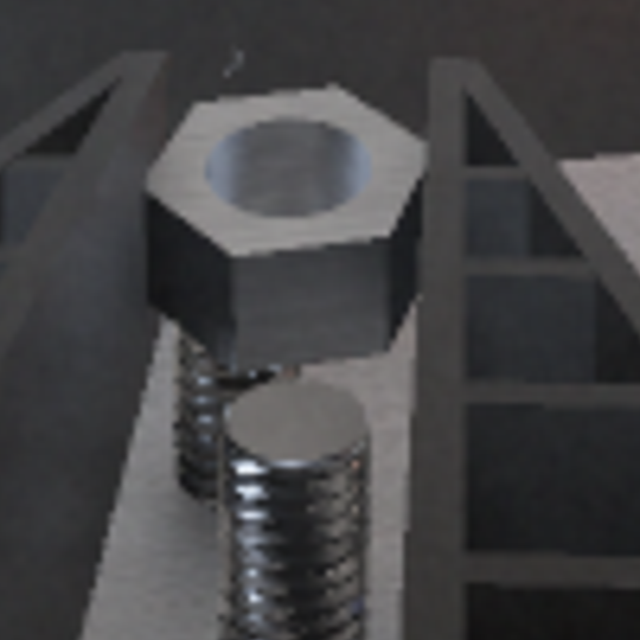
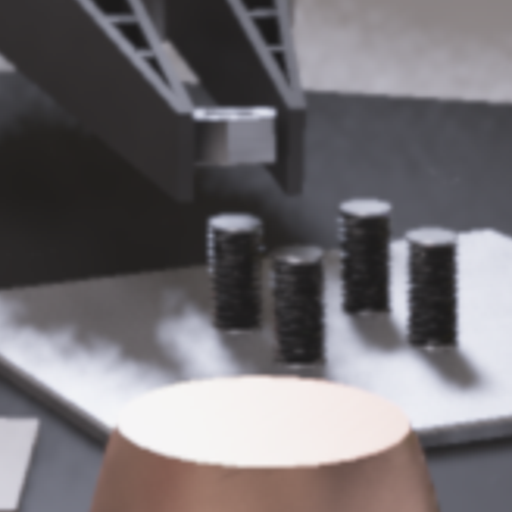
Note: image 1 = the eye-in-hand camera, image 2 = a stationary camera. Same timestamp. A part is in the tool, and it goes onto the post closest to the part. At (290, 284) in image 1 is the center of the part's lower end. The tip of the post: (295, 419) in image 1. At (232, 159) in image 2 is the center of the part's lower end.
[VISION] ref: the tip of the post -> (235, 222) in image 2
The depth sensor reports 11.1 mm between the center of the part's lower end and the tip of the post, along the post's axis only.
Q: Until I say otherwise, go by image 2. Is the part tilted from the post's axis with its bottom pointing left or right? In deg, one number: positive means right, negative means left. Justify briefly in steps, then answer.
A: Bottom at (232, 159)
10 mm back along its center line: (230, 105)
If it were straight, that would be at (231, 106)
The difference has a component of 1.1 px left
At about 5.47 px/mm, that's 1.1 / 5.47 = 0.2 mm
Its back end leans asin(0.2 / 10) = 1° that way, so its bottom points right
Answer: 1
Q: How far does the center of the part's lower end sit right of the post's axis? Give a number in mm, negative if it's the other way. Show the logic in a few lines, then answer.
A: Bottom at (232, 159), post at (235, 222)
Gap along the axis ≈ 11.1 mm
Pushed straight on, it lands at (233, 218)
Its miss has a component of 2.1 px left
Scale that way ≈ 5.47 px/mm
Offset = 2.1 / 5.47 = 0.4 mm
Answer: -0.4
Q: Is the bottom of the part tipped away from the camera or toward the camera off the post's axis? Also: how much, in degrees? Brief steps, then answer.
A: If it were straight, the part would be seen about 77° from end-on
It's seen about 84° from end-on
Its back end leans 84 - 77 = 7° away from the camera, so its bottom points toward the camera
Answer: toward, 7 degrees
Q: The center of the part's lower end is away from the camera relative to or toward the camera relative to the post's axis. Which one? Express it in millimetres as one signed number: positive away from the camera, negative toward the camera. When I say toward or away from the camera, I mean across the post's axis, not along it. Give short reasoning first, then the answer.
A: Image 2: bottom at (232, 159), post at (235, 222)
Image 1: bottom at (290, 284), post at (295, 419)
Let g be the gap along the axis, d the offset away from image 2's camera, and s the offset to the right in image 2
s ≈ -0.4 mm
In image 2 it looks 11.4 mm out along the axis: 0.97 g + 0.24 d = 11.4
In image 1 it looks 7.8 mm out along the axis: 0.84 g - 0.52 d + 0.15 s = 7.8
Solving: g = 11.1 mm, d = 2.8 mm
Answer: 2.8
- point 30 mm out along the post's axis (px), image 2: (232, 61)
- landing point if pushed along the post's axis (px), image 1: (289, 444)
